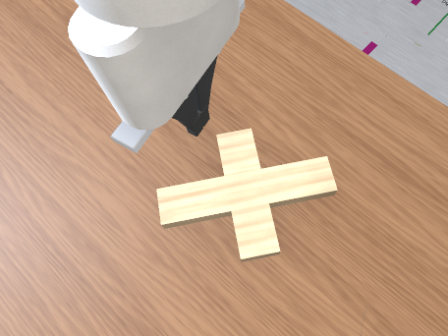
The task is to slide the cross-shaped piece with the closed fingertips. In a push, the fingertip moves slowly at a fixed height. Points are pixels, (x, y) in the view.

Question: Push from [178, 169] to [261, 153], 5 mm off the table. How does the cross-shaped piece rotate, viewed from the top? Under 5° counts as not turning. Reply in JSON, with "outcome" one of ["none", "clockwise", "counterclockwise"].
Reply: {"outcome": "clockwise"}
